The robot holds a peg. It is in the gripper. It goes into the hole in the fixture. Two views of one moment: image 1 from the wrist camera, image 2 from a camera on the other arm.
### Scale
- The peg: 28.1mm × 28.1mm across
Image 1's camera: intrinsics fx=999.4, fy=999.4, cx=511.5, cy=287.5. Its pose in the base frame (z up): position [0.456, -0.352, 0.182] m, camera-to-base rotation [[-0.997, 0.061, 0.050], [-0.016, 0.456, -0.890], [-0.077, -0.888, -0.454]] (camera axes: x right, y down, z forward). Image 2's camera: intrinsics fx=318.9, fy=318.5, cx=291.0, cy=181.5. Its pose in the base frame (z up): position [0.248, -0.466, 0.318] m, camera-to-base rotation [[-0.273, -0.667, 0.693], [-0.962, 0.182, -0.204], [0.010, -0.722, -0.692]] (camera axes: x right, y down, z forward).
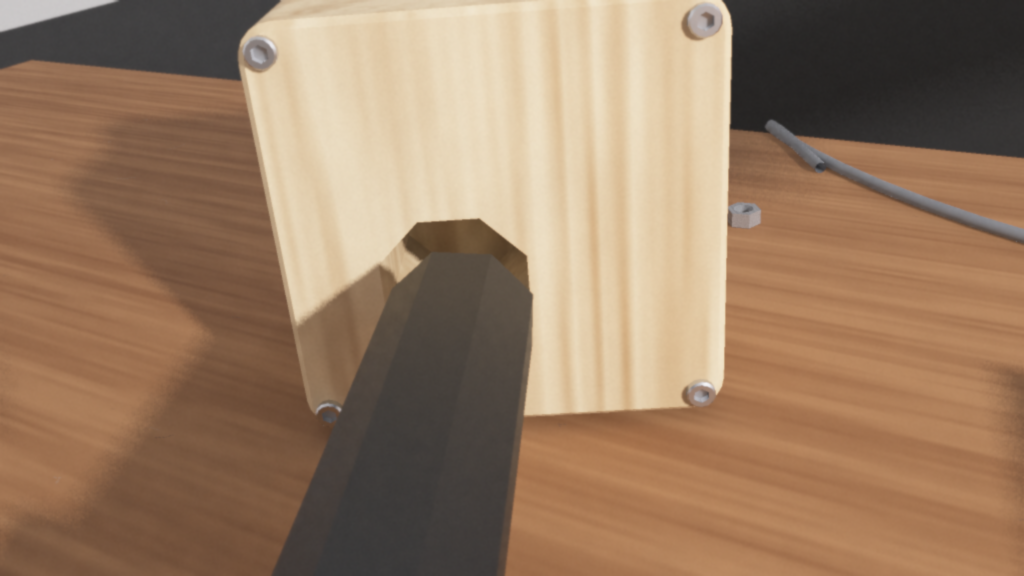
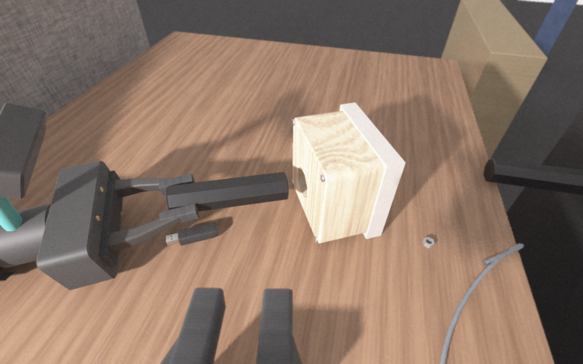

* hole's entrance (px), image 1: (455, 287)
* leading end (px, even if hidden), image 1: (463, 314)
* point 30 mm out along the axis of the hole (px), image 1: (445, 358)
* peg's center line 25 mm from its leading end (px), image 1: (446, 379)
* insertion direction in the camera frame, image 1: [0.02, -0.46, 0.89]
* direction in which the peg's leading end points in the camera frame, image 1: [0.08, -0.44, 0.90]
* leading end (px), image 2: (286, 185)
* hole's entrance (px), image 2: (302, 182)
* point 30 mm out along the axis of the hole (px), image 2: (274, 187)
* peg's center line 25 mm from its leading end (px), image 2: (262, 188)
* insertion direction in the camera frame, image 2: [0.96, -0.18, 0.20]
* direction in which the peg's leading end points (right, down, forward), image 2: [0.98, -0.12, 0.18]
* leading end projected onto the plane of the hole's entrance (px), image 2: (303, 182)
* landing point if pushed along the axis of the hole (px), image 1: (468, 273)

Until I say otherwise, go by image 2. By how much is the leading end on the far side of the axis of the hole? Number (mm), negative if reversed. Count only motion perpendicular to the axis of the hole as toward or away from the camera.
-4.6

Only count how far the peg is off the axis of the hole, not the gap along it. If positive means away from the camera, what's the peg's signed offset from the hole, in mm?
-4.6 mm

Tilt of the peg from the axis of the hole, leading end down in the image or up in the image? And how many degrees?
down, 3°

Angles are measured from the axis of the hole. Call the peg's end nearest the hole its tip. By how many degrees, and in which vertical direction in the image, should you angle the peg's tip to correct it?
3° up

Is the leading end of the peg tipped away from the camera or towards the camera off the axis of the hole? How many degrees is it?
towards, 1°
